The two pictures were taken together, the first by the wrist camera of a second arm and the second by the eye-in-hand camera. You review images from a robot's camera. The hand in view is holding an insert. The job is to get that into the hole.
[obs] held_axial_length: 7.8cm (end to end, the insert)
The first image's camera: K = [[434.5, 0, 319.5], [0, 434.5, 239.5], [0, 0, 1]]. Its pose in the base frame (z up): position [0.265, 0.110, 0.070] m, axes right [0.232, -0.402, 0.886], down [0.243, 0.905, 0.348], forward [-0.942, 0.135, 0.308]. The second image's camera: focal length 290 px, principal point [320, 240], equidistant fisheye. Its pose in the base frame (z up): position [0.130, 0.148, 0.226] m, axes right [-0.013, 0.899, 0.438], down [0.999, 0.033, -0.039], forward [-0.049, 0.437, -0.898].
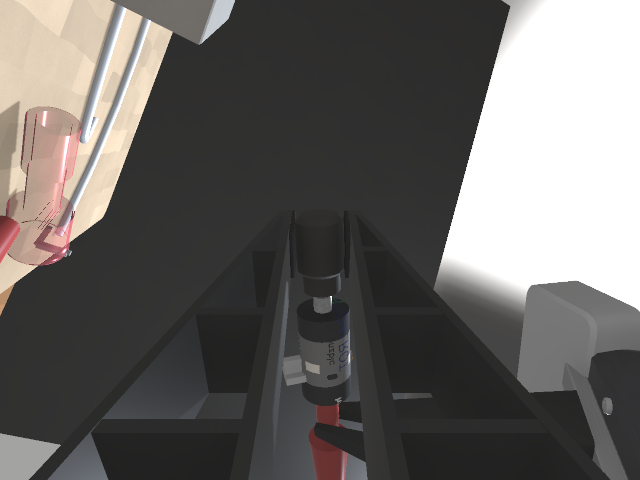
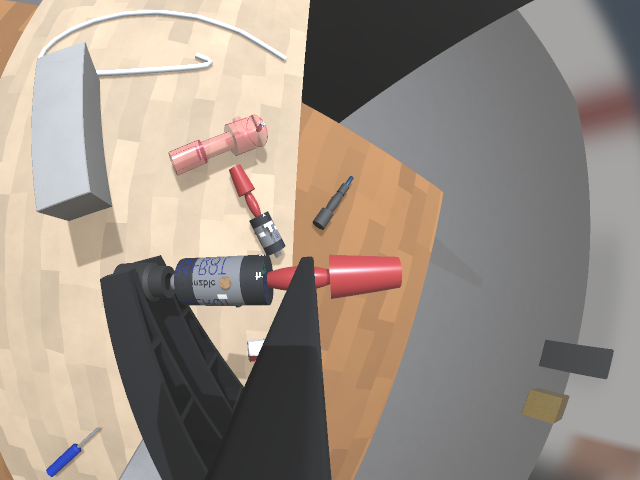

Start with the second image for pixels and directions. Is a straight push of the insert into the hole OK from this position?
Yes. It's lined up and straight, so push it straight in.
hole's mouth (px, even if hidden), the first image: [321, 289]
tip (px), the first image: [322, 294]
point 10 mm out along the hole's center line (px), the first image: [323, 317]
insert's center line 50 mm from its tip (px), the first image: [328, 423]
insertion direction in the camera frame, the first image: [-0.04, -0.94, -0.33]
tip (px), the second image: [174, 281]
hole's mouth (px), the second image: [169, 281]
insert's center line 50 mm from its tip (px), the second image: [313, 277]
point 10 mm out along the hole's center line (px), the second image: [193, 281]
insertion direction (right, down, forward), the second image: [-1.00, 0.06, 0.03]
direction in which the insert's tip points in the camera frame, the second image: [-1.00, 0.06, 0.03]
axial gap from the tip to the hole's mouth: 2.1 mm
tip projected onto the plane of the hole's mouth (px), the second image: [169, 281]
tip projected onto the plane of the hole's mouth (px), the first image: [321, 289]
